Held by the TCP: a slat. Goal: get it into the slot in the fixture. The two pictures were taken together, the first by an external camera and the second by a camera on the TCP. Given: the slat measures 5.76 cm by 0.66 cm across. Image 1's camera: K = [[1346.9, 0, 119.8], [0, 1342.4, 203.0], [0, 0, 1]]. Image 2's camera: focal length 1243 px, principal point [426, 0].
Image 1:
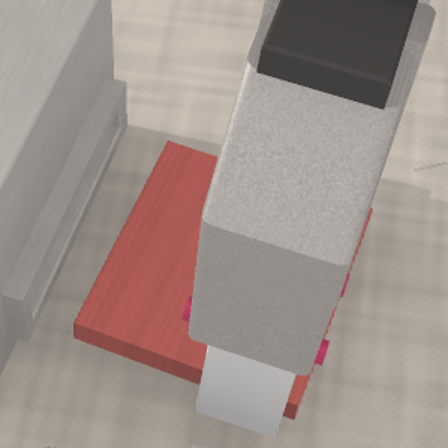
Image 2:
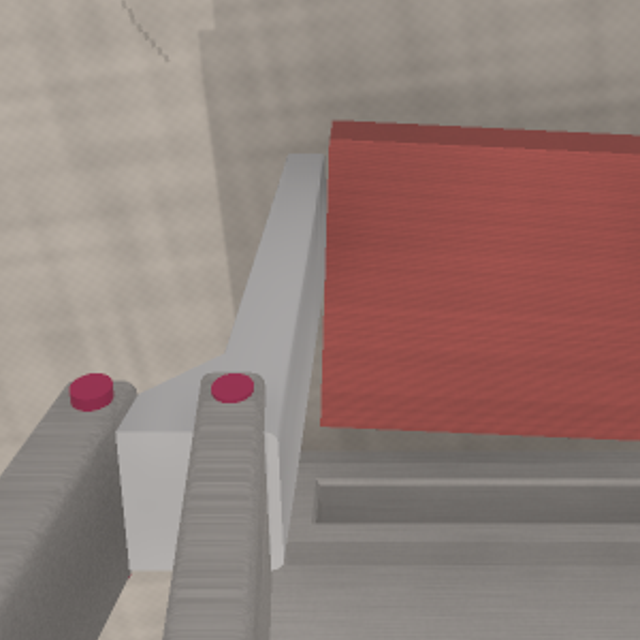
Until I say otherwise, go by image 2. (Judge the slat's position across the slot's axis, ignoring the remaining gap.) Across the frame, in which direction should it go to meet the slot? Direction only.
right

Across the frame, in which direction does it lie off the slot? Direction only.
left

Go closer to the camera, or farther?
Closer.

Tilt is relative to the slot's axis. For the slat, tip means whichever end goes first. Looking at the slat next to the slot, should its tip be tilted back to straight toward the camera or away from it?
Its tip should be tilted back away from the camera.

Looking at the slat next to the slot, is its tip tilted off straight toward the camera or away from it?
Its tip is tilted off toward the camera.

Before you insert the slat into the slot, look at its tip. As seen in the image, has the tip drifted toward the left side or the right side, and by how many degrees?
The left side, 3.0 degrees
